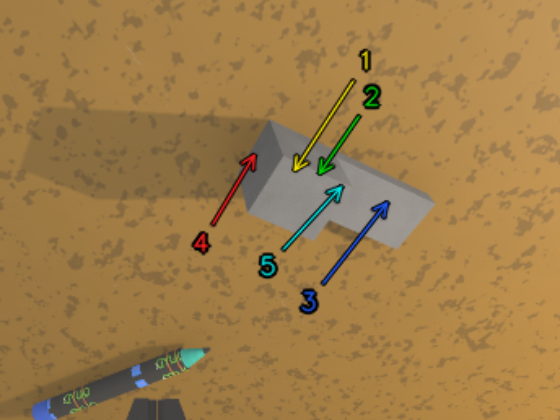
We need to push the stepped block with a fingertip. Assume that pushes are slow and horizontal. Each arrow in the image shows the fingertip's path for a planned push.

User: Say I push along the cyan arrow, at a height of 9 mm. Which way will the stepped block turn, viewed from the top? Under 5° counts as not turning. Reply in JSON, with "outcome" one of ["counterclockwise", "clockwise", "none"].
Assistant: {"outcome": "counterclockwise"}
